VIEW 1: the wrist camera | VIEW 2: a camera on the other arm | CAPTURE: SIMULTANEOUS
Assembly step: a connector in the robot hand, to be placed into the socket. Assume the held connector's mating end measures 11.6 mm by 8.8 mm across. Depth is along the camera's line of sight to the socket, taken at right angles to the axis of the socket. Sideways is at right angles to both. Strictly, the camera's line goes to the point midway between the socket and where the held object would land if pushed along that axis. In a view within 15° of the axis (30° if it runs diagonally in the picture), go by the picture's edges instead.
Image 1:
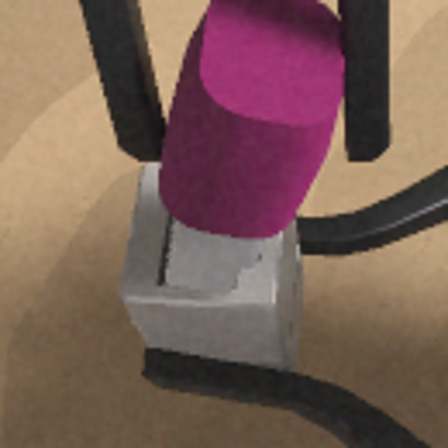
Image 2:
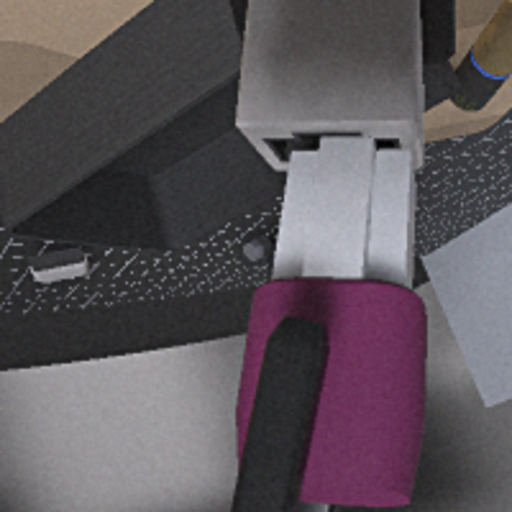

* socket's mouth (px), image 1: (204, 230)
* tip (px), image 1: (201, 240)
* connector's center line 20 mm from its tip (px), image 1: (241, 136)
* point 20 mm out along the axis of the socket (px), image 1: (169, 122)
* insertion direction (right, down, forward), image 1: [0.04, 0.60, 0.80]
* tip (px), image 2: (355, 167)
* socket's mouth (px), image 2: (335, 151)
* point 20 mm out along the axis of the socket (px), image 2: (329, 350)
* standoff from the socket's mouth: 1.9 mm
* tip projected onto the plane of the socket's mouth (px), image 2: (356, 150)
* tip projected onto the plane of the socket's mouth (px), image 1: (204, 248)
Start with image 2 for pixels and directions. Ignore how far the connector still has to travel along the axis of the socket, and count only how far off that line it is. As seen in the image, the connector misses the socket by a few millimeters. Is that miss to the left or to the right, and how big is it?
To the right, 2.0 mm
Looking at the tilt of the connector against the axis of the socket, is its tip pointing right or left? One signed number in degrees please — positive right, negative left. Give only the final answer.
4
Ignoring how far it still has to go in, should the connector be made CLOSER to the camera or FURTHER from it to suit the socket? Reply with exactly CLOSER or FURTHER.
FURTHER
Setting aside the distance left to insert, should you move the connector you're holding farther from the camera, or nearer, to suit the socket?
Farther
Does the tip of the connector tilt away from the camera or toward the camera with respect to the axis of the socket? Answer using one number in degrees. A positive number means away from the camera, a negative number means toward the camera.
19
